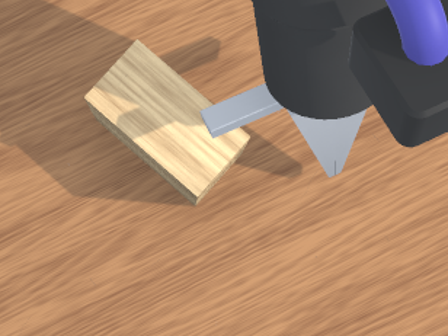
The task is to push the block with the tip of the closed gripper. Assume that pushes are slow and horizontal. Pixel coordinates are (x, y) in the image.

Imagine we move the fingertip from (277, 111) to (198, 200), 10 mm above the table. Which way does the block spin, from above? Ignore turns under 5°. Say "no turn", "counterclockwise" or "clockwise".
clockwise
